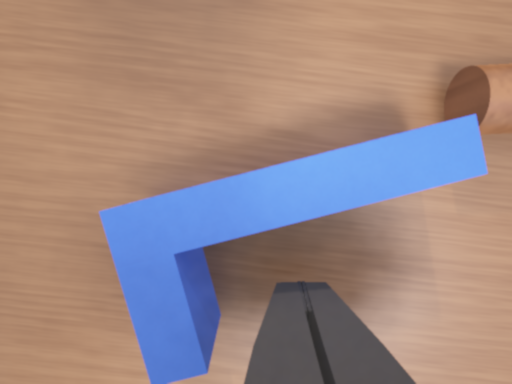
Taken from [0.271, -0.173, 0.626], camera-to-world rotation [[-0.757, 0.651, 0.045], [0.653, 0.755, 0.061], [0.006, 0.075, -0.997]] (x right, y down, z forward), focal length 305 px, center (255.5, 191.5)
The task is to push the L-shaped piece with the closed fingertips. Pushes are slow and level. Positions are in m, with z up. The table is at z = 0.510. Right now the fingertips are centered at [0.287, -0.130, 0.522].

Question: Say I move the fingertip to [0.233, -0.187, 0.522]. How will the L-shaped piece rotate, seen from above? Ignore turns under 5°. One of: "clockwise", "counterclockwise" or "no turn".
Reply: counterclockwise
